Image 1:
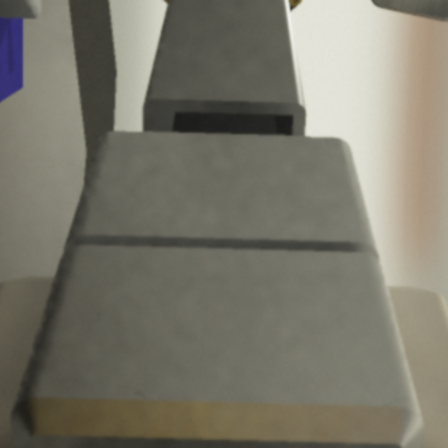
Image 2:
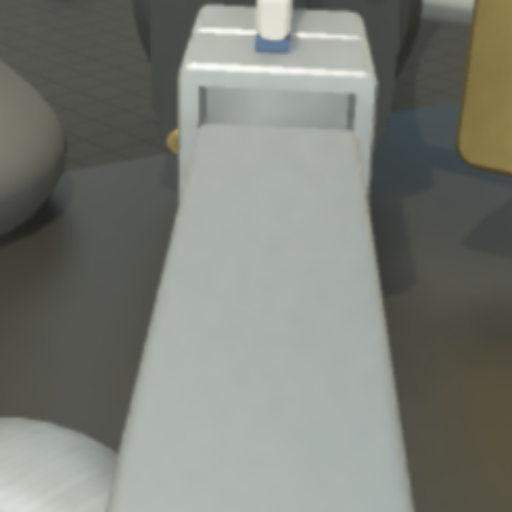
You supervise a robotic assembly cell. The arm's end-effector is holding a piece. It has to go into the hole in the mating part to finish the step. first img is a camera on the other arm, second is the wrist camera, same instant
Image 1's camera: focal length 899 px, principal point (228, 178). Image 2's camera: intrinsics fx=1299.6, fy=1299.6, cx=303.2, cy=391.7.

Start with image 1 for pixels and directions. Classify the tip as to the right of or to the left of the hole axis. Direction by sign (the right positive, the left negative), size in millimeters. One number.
-0.1
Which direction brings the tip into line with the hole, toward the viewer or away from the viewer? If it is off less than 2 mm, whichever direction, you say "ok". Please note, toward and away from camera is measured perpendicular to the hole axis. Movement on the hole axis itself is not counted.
ok
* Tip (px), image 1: (222, 174)
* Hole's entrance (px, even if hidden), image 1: (222, 241)
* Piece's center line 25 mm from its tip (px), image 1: (225, 98)
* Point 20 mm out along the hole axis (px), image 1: (224, 160)
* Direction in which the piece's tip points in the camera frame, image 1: [-0.01, 0.46, -0.89]
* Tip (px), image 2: (274, 204)
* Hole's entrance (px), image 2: (274, 166)
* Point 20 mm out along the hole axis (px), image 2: (272, 215)
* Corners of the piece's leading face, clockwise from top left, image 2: (196, 123), (359, 131), (348, 281), (194, 274)
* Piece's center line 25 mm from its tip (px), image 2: (271, 279)
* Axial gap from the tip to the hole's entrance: 15.6 mm
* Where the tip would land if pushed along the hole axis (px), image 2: (276, 167)
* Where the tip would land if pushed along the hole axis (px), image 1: (220, 239)
